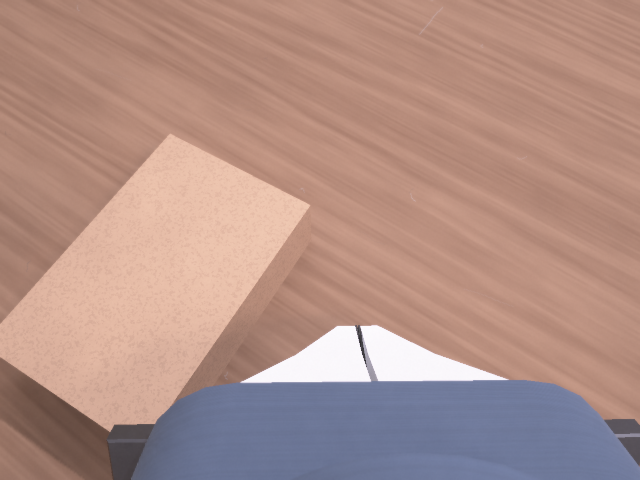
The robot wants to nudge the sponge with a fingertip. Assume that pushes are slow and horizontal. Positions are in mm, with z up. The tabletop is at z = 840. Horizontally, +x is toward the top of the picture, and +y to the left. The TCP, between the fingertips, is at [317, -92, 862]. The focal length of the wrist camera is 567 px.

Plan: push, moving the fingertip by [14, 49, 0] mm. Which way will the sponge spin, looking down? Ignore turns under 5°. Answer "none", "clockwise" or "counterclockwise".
none

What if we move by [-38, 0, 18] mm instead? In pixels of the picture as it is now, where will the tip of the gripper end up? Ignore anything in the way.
[365, 452]

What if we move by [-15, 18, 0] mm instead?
[299, 380]

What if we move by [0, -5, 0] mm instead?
[374, 334]
